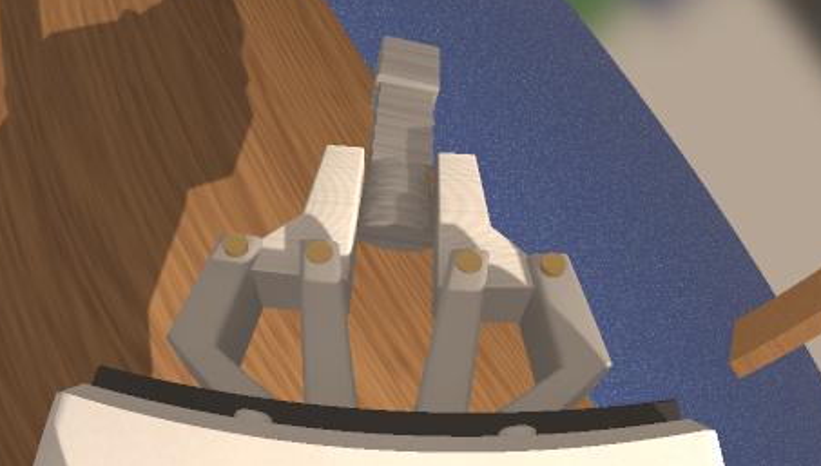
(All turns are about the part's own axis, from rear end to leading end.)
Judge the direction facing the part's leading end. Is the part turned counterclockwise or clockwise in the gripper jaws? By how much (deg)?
Counterclockwise, 10 degrees
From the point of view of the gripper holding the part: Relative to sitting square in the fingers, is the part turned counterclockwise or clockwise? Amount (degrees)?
Clockwise, 10 degrees
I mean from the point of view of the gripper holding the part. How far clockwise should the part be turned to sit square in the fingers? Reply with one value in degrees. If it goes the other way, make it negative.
-10
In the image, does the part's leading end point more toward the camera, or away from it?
Away
